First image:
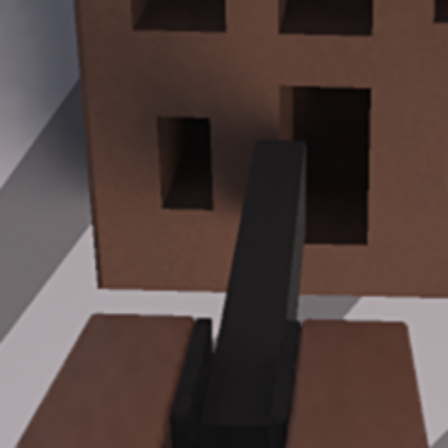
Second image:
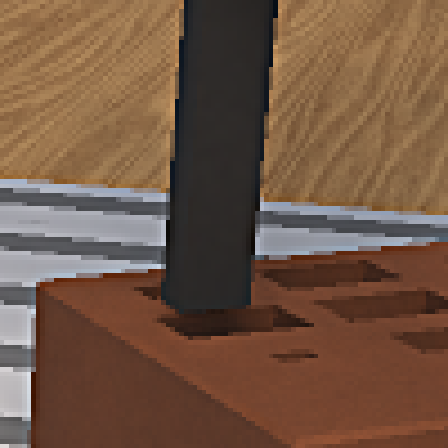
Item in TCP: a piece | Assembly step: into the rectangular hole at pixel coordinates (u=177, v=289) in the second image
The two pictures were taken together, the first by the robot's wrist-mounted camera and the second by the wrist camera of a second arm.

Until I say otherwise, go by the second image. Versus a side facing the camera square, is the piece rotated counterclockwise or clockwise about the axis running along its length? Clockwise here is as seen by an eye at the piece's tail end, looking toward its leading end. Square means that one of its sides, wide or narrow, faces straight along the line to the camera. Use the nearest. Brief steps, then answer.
Across its leading end, its midline runs from [170, 306] to [239, 299]
Square to the camera, that would run from [165, 300] to [244, 305]
So it's rolled about 30° counterclockwise
So: Counterclockwise
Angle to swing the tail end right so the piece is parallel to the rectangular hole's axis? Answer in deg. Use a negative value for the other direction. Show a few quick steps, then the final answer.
Leading end at [205, 303]
30 mm back along its center line: [222, 95]
If it were straight, that would be at [220, 94]
The difference has a component of 2.1 px right
At about 7.17 px/mm, that's 2.1 / 7.17 = 0.3 mm
Its tail end leans asin(0.3 / 30) = 1° that way, so its leading end points left
So: -1
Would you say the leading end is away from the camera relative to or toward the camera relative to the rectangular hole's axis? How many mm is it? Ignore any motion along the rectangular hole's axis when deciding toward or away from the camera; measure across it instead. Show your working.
The second image: leading end at [205, 303], rectangular hole at [177, 289]
The first image: leading end at [281, 185], rectangular hole at [185, 164]
Let g be the gap along the axis, d the offset away from the second image's camera, and s the offset to the right in the second image
s ≈ 4.2 mm
In the second image it looks -1.7 mm out along the axis: 0.96 g + 0.27 d = -1.7
In the first image it looks 11.8 mm across the axis (right is positive): -0.99 d + 0.15 s = 11.8
Solving: g = 1.4 mm, d = -11.3 mm
So: Toward, 11.3 mm
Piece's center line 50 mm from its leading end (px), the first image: [254, 377]
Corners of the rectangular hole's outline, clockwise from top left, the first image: [156, 116], [210, 117], [213, 210], [161, 209]
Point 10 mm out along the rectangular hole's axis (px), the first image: [174, 193]
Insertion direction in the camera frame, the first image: [0.01, -0.52, 0.86]
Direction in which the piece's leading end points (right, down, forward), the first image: [0.00, -0.52, 0.86]
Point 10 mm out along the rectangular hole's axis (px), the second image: [182, 224]
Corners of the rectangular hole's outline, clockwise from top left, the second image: [132, 287], [202, 280], [223, 292], [152, 299]
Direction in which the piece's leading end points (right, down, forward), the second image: [-0.03, 0.89, 0.46]
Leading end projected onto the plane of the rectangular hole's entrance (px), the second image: [204, 312]
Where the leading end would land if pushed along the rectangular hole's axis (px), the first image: [281, 181]
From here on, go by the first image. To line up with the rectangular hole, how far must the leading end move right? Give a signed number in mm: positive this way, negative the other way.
-12.0
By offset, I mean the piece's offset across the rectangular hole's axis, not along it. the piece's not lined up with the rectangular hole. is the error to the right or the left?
to the right
